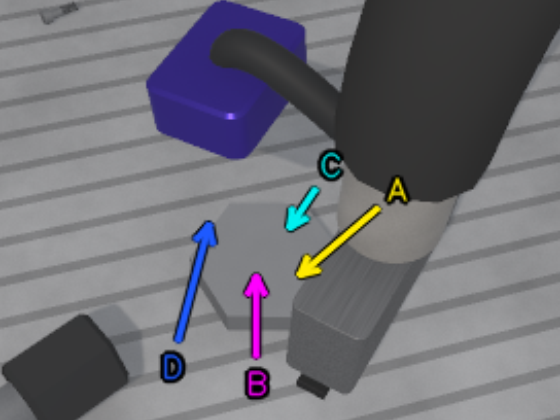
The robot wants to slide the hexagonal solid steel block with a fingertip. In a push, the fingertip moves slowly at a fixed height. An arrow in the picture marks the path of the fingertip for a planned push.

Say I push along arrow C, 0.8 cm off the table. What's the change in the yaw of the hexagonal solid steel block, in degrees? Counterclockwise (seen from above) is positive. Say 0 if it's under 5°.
0
